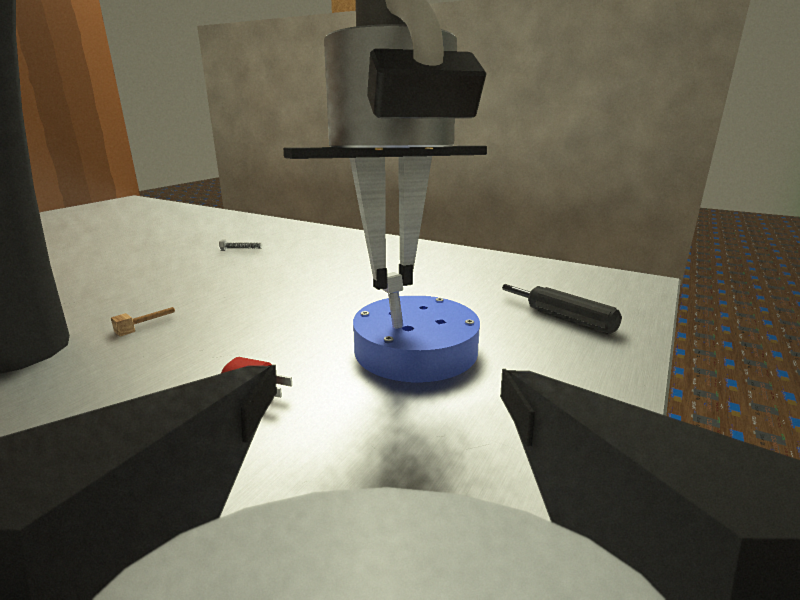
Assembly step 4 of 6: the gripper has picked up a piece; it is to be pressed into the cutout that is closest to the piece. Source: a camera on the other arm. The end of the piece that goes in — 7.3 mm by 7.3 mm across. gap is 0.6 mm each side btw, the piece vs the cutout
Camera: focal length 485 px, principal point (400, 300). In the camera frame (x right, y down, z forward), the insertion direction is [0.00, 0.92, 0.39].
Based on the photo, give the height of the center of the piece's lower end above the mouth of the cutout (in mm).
1
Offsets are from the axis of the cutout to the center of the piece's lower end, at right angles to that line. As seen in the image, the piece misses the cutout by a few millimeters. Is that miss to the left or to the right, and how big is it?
To the left, 7 mm
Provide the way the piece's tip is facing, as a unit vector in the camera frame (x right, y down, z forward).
[0.13, 0.95, 0.30]
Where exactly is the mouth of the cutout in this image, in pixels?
(408, 328)
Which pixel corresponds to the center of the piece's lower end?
(398, 326)
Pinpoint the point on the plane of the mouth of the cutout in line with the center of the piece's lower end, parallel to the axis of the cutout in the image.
(398, 327)
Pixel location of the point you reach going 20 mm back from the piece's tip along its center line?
(394, 300)
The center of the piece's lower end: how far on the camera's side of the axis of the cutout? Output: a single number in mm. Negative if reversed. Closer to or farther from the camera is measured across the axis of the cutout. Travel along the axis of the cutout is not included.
-2
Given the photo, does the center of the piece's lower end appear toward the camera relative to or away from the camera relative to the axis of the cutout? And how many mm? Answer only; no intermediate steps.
2 mm away
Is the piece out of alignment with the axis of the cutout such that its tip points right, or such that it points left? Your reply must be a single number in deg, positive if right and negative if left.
7.3
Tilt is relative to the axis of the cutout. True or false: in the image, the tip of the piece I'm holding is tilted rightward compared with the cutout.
True
